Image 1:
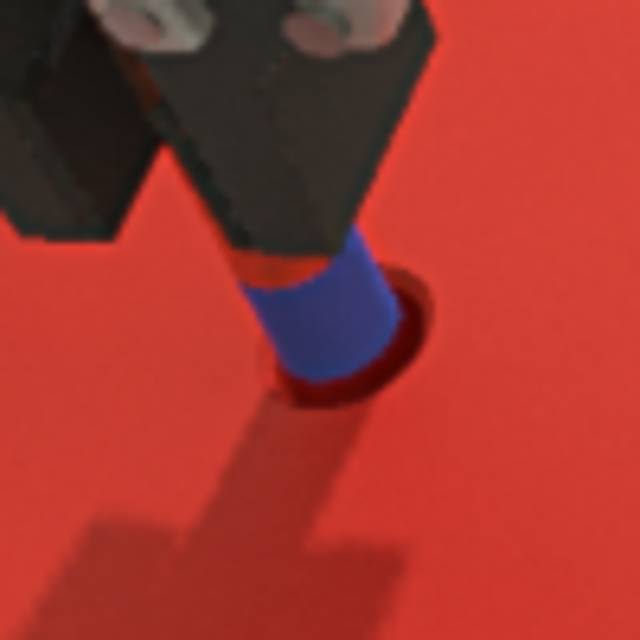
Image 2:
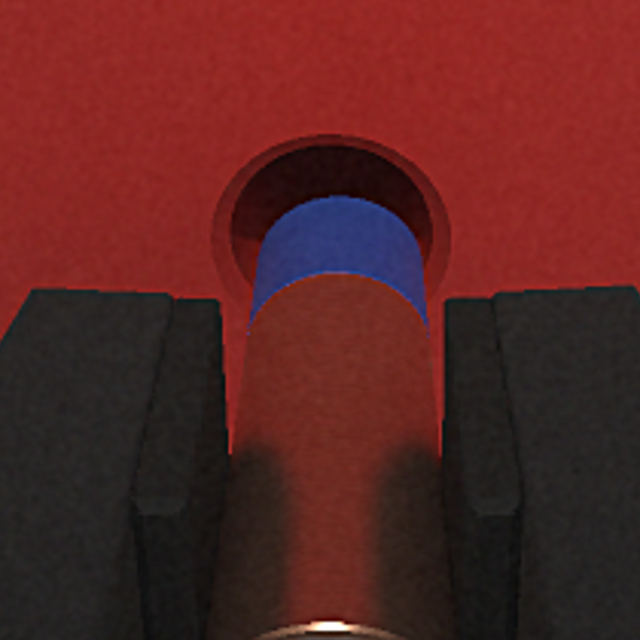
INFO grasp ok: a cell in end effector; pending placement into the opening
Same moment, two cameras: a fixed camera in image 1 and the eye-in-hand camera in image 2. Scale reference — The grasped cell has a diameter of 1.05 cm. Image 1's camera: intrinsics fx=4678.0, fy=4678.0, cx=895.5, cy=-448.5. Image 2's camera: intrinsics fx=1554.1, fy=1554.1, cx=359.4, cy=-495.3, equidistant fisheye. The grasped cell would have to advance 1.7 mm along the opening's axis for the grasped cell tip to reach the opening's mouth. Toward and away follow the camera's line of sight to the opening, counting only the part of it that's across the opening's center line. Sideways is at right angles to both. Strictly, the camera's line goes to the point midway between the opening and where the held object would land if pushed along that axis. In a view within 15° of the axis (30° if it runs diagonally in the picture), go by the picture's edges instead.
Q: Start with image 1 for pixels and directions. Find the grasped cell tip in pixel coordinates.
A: (339, 332)
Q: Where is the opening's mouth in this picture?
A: (344, 336)
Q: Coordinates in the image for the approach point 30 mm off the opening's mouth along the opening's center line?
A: (212, 85)
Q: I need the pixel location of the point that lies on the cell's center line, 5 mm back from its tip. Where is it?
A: (318, 292)
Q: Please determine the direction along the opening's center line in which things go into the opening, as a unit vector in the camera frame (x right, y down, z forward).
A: [0.27, 0.75, 0.60]
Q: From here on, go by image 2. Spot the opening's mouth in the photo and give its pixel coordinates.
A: (330, 242)
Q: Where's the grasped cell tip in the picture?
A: (339, 266)
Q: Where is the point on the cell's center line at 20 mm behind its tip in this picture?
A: (336, 426)
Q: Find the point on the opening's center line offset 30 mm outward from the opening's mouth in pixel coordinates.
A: (320, 495)
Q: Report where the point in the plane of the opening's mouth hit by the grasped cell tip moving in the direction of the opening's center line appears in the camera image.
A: (340, 256)
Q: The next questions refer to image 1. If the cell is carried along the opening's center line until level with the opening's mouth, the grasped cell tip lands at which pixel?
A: (346, 346)
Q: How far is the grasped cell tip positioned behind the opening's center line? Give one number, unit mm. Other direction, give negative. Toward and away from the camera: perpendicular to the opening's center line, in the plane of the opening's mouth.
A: -1.1
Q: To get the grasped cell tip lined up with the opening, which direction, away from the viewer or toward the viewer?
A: away
